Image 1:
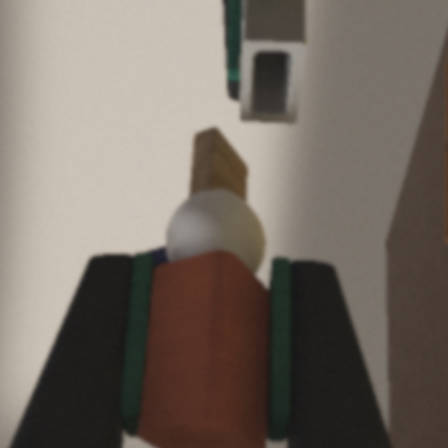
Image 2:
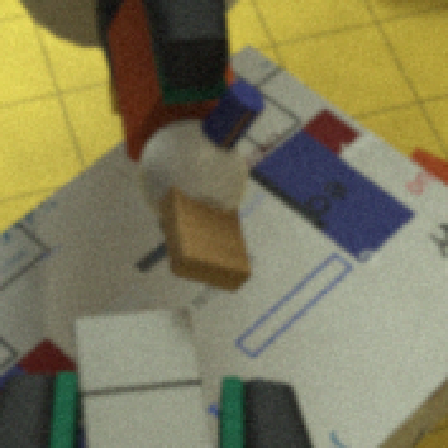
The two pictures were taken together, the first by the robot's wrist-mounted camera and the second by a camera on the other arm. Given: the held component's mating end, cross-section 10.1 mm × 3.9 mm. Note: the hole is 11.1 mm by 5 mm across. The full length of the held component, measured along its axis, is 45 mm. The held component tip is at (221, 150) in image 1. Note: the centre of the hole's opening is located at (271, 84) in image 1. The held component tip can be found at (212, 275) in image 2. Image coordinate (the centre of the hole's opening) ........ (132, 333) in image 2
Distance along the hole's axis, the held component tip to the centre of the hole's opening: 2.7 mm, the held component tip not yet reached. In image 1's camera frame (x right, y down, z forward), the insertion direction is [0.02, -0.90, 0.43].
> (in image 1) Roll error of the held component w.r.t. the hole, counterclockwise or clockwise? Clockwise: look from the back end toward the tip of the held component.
counterclockwise
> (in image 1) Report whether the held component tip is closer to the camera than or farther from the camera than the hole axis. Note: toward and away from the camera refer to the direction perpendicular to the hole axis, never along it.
farther
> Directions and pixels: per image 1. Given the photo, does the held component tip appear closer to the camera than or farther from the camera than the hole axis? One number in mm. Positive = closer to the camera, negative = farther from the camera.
-10.1
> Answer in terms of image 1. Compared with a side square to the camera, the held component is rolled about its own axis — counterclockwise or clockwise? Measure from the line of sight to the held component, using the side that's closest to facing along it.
counterclockwise
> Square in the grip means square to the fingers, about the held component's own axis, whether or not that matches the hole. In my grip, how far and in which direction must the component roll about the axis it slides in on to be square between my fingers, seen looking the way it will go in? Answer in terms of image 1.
30° clockwise
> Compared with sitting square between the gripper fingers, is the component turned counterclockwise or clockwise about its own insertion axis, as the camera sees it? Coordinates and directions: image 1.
Counterclockwise
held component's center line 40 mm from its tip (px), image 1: (205, 408)
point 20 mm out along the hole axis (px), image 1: (269, 207)
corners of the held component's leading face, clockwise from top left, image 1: (193, 133), (216, 125), (248, 167), (226, 174)
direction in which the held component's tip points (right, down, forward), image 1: [0.03, -0.90, 0.43]
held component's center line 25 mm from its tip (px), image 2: (183, 125)
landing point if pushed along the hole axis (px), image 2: (215, 292)
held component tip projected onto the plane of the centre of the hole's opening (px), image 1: (222, 136)
